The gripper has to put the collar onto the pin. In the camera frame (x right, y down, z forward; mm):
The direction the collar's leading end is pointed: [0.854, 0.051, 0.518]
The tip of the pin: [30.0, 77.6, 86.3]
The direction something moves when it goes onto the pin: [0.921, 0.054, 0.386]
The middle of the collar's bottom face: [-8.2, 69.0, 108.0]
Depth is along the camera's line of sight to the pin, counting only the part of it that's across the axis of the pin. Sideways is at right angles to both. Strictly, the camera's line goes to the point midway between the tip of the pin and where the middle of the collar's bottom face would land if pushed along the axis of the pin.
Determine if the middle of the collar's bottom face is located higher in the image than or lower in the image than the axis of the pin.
Higher
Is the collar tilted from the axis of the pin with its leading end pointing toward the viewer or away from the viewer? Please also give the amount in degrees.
Away, 6 deg
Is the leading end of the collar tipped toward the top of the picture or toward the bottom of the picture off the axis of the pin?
Up
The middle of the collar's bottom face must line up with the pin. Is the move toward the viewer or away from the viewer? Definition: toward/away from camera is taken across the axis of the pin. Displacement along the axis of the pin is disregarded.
Toward
